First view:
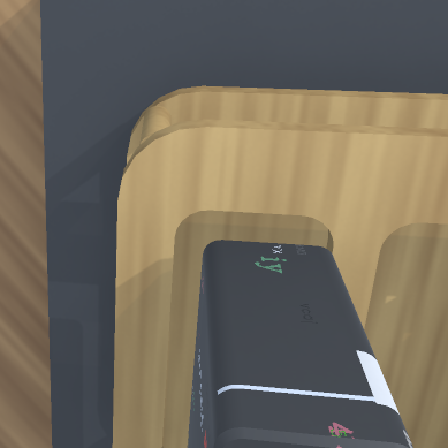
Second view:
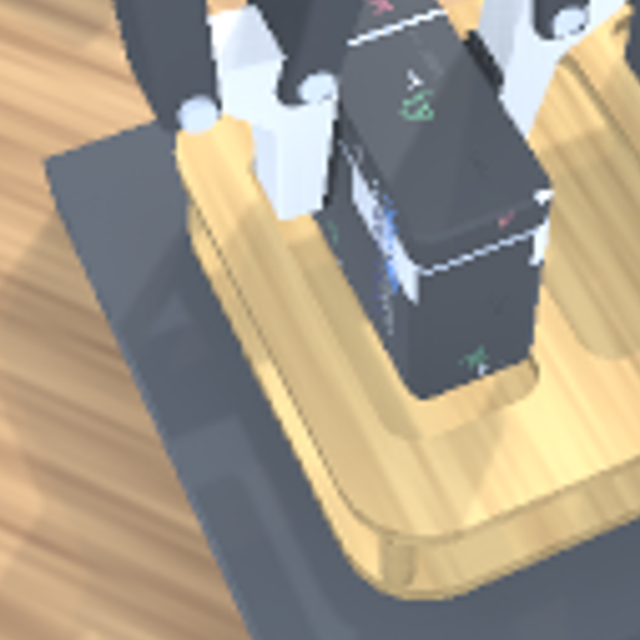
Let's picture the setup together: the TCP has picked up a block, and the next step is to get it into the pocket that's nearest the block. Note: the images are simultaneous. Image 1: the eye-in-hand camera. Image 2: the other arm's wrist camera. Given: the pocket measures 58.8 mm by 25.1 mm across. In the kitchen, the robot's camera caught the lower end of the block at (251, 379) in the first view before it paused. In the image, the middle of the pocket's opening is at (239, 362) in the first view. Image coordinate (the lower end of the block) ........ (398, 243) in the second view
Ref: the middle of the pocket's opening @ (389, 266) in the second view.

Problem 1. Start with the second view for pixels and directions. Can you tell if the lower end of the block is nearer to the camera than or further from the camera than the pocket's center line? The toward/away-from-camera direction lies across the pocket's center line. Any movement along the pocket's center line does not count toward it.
Further
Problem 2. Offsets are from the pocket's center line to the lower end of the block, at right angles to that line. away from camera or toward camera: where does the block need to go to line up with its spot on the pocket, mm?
toward camera, 1 mm
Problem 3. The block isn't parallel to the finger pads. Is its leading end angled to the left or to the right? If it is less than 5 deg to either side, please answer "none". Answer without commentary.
Right
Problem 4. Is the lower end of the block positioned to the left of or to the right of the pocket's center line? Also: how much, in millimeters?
1 mm right
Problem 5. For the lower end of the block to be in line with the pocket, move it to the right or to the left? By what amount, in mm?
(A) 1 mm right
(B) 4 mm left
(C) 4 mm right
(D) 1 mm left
D
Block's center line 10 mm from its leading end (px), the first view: (258, 422)
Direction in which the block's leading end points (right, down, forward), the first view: [0.14, -0.39, 0.91]
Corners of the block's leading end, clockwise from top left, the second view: (274, 139), (381, 100), (531, 355), (417, 401)
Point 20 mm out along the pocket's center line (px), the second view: (388, 188)
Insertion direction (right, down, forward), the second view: [0.00, 0.50, 0.86]
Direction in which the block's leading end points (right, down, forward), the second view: [0.00, 0.50, 0.86]
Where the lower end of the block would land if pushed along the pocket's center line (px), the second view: (398, 260)
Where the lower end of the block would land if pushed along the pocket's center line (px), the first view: (249, 361)
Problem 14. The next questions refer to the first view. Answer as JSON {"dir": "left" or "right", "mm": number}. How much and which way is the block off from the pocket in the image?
{"dir": "right", "mm": 2}
